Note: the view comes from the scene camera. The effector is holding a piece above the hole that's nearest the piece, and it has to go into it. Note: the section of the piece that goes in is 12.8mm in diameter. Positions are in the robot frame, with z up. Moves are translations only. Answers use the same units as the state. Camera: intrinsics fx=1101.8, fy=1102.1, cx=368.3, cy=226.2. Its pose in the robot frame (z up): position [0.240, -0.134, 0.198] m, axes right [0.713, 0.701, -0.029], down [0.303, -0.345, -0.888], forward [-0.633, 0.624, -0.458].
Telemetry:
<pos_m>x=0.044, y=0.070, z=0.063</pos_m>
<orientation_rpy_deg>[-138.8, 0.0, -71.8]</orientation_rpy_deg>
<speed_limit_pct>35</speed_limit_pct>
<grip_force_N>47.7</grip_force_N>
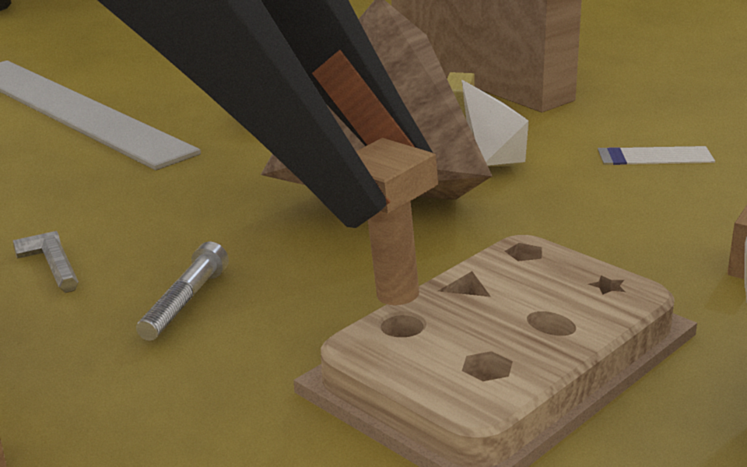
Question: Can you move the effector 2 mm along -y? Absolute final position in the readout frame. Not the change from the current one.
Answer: x=0.044, y=0.068, z=0.063
